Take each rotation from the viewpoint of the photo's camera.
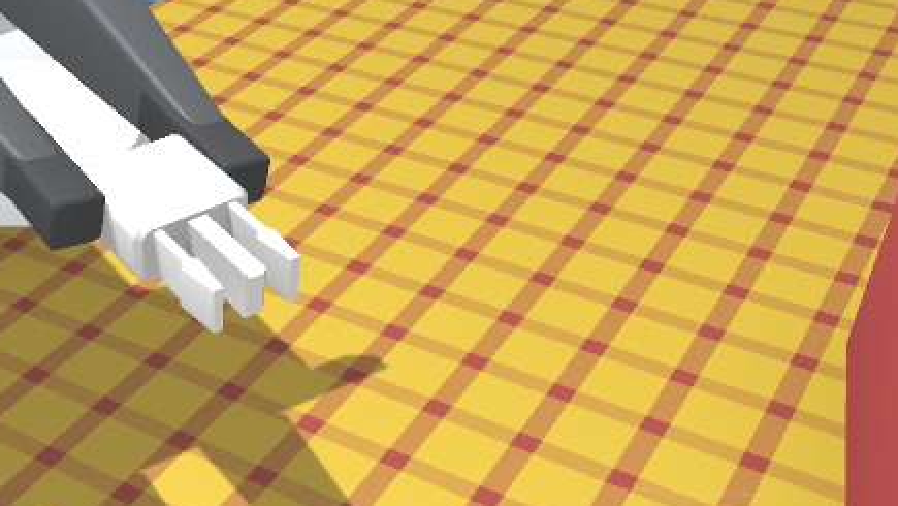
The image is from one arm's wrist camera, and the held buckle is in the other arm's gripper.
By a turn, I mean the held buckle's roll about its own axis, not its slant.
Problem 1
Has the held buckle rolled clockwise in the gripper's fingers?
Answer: no
